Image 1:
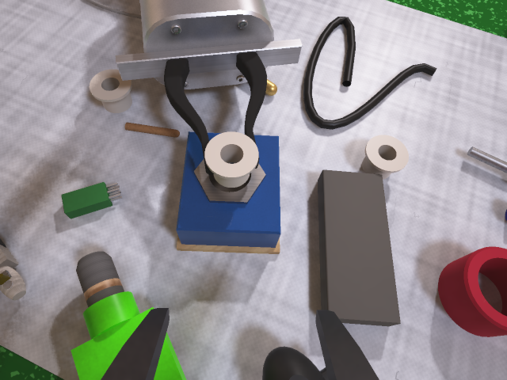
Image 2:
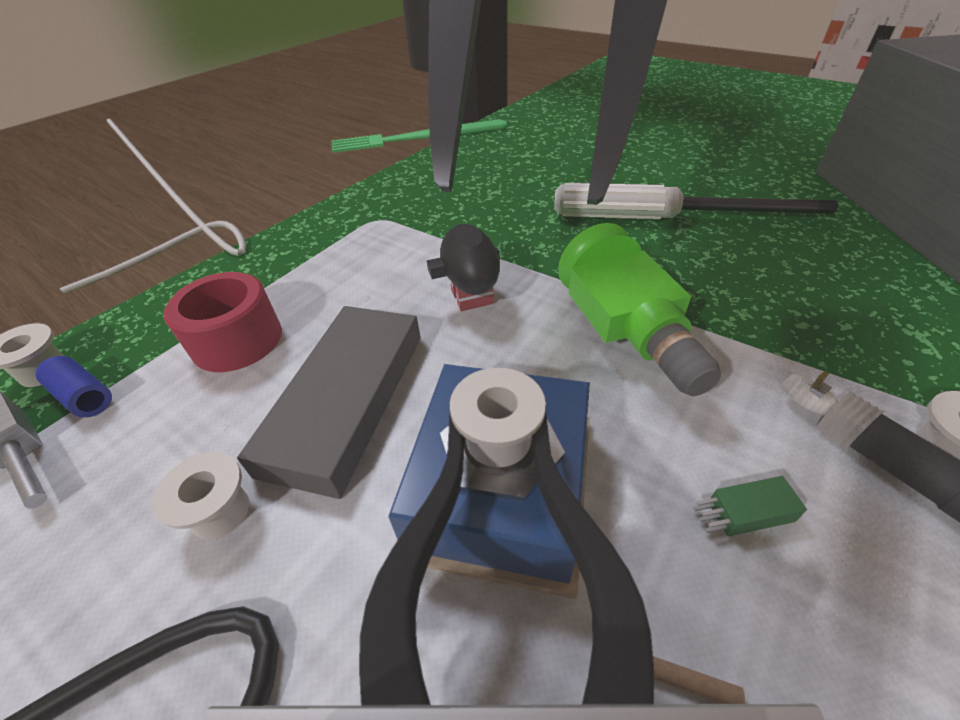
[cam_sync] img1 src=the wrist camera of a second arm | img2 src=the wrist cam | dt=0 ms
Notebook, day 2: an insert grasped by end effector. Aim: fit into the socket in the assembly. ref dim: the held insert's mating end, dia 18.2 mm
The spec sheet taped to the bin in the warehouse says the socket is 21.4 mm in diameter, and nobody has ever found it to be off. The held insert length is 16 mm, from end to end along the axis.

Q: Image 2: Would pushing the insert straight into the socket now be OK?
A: Yes. It's lined up and straight, so push it straight in.
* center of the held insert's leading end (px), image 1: (231, 171)
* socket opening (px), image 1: (230, 173)
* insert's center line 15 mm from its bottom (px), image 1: (231, 155)
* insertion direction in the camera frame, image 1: [-0.06, 0.46, 0.89]
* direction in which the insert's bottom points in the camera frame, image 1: [-0.06, 0.46, 0.89]
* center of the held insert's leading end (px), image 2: (498, 439)
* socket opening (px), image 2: (501, 442)
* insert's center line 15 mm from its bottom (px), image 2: (497, 405)
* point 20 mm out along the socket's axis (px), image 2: (500, 397)
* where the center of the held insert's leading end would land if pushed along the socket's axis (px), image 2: (498, 442)
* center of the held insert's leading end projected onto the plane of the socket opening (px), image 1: (231, 172)
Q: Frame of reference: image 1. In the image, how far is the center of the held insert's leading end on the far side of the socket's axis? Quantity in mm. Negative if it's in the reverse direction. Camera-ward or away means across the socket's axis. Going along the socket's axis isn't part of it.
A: 0
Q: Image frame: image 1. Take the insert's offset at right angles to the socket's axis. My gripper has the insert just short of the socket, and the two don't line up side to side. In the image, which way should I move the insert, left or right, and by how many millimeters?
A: Left, 1 mm
